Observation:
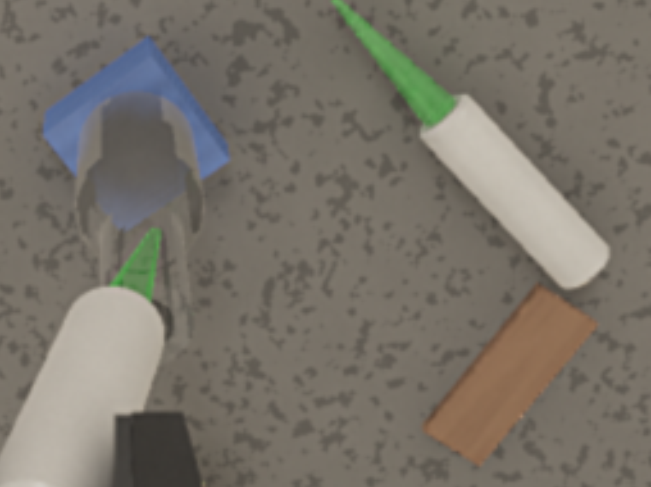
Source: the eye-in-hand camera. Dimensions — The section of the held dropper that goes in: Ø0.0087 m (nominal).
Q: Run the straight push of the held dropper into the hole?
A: Not yet. Tilt the held dropper's rear end 10° right, pivoting on its tip. Shift the held dropper 2 mm left and 17 mm farther from the camera. Then push it straight in.

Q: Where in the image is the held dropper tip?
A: [155, 232]

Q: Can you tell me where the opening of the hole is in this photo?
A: [146, 324]

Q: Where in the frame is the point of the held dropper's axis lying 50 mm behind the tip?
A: [98, 374]

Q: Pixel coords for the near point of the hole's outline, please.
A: [144, 299]

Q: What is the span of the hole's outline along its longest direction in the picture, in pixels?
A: 56 px

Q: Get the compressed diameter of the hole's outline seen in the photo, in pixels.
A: 50 px

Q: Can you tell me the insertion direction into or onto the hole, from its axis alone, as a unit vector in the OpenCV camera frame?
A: [0.00, -0.44, 0.90]

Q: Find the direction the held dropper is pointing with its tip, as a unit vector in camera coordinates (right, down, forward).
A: [0.18, -0.43, 0.88]

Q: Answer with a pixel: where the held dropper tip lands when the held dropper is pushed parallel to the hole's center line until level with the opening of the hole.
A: [155, 231]
